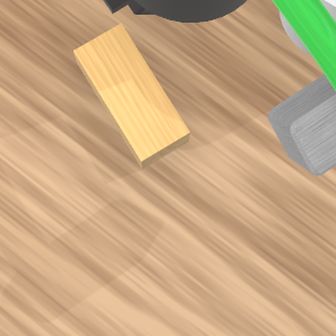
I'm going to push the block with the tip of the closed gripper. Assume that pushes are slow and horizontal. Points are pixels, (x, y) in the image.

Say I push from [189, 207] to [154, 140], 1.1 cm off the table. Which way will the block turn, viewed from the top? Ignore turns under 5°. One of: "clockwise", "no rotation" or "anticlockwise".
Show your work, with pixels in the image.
In the image, it goes mostly up.
The center of mass is at [131, 96].
The push's line passes through the center of mass.
Pushing up, through the center of mass, slides it with almost no turn.
Answer: no rotation
